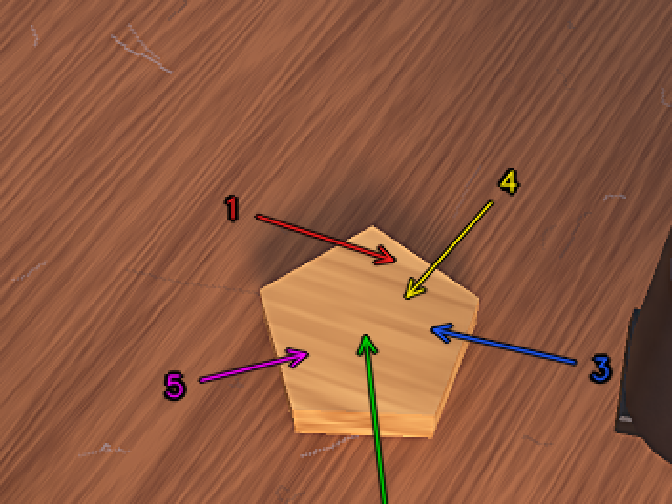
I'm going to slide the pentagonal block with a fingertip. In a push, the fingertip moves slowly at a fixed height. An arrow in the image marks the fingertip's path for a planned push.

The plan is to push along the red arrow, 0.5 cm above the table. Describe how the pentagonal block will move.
It slides, and turns clockwise by about 35° (seen from above).
